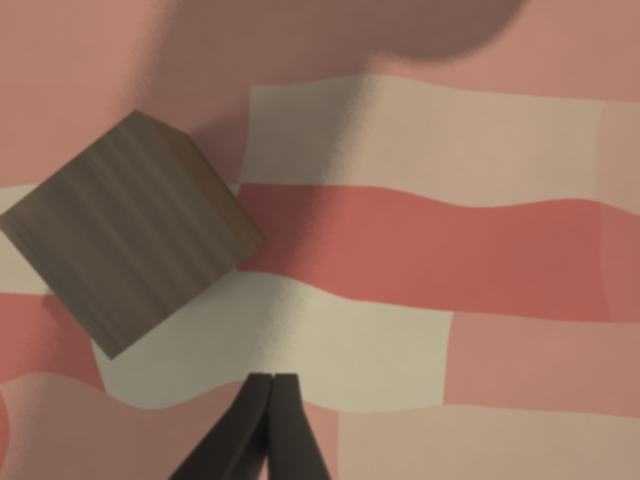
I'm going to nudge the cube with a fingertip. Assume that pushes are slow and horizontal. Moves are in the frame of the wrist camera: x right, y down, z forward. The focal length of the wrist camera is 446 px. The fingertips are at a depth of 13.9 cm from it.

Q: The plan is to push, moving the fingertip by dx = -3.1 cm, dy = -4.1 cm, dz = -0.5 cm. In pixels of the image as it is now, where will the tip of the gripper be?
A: [169, 269]

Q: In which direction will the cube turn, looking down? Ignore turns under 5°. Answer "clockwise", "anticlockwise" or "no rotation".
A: no rotation

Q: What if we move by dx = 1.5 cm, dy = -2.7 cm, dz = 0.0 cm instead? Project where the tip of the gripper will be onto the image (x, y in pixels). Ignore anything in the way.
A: [320, 310]

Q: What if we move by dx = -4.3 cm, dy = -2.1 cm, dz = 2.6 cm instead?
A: [163, 318]
